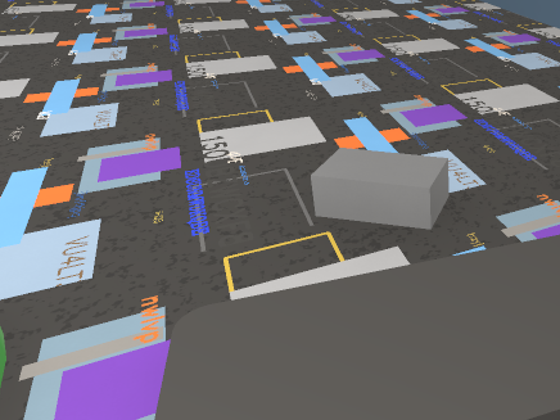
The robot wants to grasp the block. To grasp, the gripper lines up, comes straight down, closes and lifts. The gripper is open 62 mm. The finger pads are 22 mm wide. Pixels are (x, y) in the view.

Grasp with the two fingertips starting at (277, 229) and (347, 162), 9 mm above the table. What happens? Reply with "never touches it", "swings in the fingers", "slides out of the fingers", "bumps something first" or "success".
success
